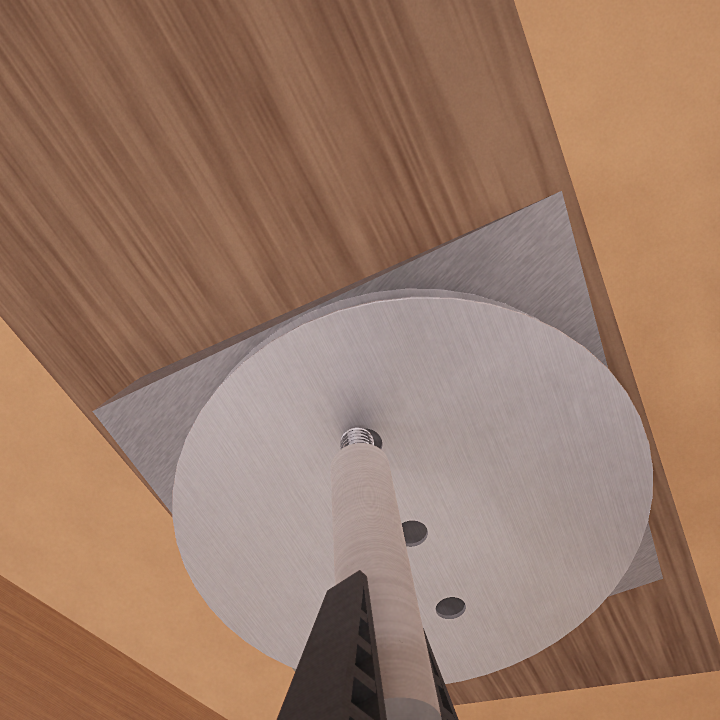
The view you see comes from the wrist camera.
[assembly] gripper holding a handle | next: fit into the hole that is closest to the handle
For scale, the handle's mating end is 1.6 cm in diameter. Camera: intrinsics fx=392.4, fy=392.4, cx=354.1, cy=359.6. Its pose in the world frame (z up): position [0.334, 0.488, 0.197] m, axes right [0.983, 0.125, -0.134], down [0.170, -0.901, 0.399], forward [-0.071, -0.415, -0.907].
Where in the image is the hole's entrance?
(364, 444)
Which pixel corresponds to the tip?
(356, 441)
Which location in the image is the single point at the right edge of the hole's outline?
(382, 443)
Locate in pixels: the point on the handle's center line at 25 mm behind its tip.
(360, 475)
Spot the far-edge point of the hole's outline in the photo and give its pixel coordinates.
(365, 460)
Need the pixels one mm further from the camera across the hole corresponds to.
1.8
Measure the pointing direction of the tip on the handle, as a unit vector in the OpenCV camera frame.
[-0.06, -0.37, 0.93]
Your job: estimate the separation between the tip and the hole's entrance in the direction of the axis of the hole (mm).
2 mm
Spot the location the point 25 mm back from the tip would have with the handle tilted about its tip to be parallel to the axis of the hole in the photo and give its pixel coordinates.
(357, 474)
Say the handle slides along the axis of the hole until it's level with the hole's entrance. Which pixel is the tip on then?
(356, 438)
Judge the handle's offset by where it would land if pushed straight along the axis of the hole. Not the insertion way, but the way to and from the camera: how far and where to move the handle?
3 mm farther from the camera
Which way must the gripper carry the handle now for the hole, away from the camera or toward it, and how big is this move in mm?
Away from the camera, 3 mm.
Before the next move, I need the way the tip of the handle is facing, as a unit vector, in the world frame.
[-0.19, -0.06, -0.98]
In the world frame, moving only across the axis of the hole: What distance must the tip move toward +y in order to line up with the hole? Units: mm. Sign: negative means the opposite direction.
-3
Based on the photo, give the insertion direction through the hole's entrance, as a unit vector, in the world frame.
[-0.14, -0.09, -0.99]
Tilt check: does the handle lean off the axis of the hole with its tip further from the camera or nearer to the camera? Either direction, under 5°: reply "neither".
neither
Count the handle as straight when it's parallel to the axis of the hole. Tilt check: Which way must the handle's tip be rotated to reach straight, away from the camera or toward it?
The tip must be rotated 2° away from the camera.
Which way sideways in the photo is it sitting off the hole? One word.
left
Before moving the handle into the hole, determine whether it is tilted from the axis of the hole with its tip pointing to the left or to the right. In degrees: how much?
left, 3°
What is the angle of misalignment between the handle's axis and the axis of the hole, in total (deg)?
3°
